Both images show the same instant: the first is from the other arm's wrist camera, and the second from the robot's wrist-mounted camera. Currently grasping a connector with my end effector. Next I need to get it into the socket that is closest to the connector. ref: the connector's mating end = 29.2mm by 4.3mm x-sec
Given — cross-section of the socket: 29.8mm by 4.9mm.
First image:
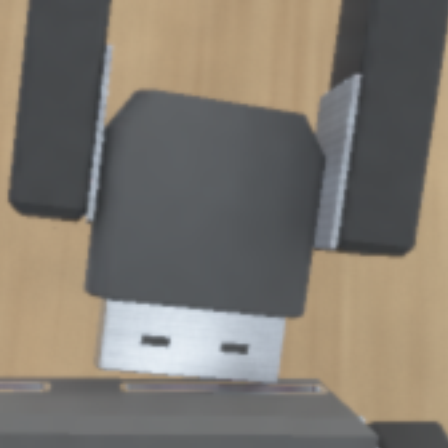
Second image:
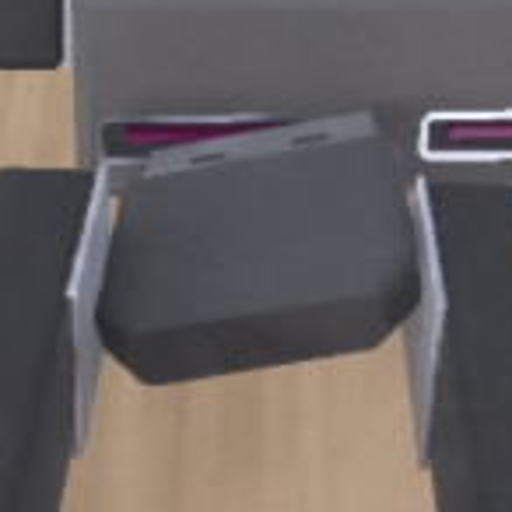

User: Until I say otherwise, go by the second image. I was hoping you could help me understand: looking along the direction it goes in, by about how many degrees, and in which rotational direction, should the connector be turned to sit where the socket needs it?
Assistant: 14° clockwise

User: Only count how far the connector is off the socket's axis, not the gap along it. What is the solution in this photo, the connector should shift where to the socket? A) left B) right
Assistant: A

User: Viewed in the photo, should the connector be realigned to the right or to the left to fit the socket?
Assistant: Left

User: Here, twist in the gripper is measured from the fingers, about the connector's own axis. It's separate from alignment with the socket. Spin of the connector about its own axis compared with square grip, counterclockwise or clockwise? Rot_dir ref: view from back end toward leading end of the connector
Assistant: Counterclockwise

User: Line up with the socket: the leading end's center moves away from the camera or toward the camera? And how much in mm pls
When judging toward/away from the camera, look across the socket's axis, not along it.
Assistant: Toward, 0.9 mm

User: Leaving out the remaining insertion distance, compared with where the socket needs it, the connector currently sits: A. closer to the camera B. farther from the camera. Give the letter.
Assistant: B

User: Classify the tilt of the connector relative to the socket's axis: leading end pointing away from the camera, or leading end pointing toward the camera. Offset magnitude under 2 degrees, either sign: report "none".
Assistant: Toward

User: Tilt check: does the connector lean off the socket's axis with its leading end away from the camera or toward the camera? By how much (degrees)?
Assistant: Toward, 4 degrees

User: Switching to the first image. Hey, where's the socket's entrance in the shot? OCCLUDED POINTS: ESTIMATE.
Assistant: (223, 388)

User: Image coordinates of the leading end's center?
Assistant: (186, 375)

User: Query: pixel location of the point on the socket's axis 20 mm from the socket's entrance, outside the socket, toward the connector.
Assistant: (227, 258)

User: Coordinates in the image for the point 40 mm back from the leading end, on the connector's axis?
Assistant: (219, 112)

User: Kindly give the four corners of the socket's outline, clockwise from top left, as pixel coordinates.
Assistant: (126, 384), (315, 385), (322, 392), (127, 391)

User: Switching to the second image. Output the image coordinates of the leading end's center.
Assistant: (263, 144)

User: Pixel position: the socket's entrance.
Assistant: (217, 139)

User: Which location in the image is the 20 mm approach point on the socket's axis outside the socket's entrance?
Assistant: (227, 209)

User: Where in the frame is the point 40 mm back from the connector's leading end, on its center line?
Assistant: (256, 334)

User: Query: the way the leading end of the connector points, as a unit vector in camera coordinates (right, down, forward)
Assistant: [0.01, -0.45, 0.89]

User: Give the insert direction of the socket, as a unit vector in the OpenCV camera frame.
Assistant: [-0.10, -0.38, 0.92]

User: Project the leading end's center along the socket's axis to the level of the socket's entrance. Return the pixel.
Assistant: (261, 137)

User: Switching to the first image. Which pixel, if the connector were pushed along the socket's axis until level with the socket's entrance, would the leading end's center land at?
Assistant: (185, 388)

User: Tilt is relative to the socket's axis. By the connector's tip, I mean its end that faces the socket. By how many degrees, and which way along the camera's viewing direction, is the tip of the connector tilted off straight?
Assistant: 6° toward the camera

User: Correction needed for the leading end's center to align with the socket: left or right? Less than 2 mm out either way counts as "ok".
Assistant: Right
